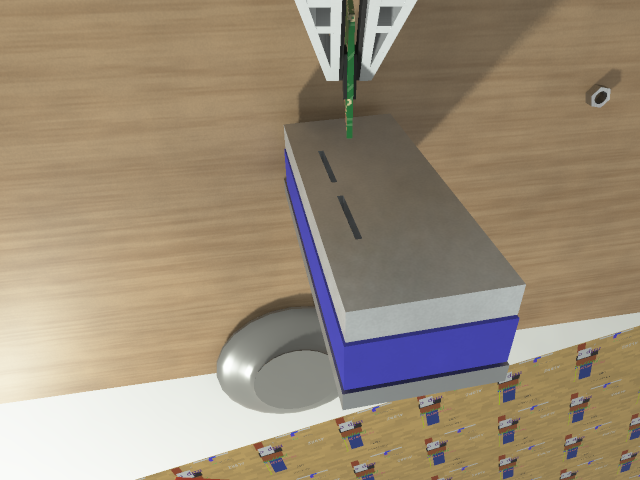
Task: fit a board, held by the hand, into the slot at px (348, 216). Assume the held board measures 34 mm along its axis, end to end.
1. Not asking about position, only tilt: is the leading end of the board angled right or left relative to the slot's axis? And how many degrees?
Left, 1°
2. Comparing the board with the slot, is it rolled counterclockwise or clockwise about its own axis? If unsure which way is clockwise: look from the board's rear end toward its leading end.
Clockwise
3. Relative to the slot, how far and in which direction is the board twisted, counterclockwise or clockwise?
It's twisted 11° clockwise.
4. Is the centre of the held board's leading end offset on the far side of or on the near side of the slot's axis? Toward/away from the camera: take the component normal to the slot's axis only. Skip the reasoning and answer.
Far side
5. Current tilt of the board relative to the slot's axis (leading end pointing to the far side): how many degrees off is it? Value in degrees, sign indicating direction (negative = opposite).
+4
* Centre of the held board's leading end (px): (348, 118)
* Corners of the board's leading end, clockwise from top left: (344, 101), (349, 101), (352, 138), (346, 138)
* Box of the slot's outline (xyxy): [336, 195, 362, 239]
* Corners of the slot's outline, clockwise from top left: (336, 196), (343, 195), (362, 238), (355, 239)
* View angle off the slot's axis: 57°
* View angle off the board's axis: 64°
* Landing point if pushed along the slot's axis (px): (347, 195)
